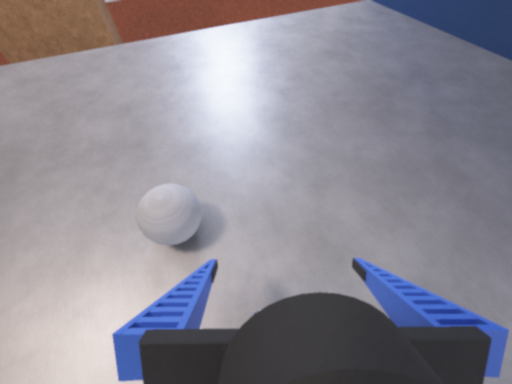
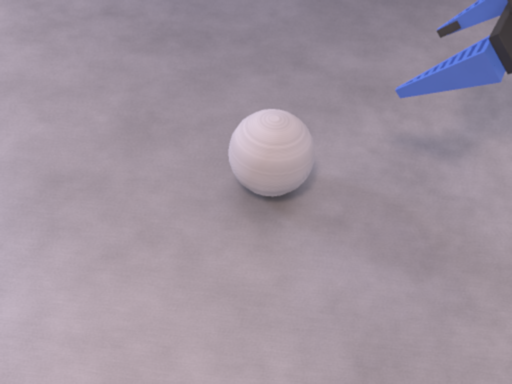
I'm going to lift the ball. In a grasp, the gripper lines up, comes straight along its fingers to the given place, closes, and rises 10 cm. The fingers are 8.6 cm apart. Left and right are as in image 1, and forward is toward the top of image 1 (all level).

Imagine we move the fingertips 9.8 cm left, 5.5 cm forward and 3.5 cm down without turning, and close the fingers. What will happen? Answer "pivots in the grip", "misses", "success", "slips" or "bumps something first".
success

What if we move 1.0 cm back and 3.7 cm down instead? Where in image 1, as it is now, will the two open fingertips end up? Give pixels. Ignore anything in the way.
[223, 292] and [338, 291]

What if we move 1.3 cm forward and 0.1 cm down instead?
[219, 244] and [346, 243]

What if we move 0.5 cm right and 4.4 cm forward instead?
[229, 205] and [344, 204]

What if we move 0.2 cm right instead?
[221, 263] and [355, 262]
